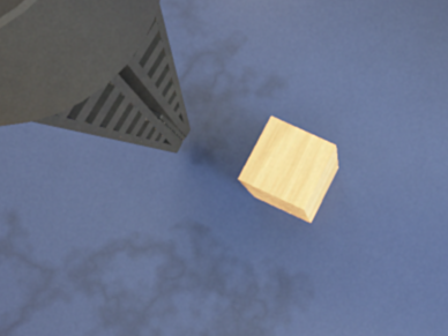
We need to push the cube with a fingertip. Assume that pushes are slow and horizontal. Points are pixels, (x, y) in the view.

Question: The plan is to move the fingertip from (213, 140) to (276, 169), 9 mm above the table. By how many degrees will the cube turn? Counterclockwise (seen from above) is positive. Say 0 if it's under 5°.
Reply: 0
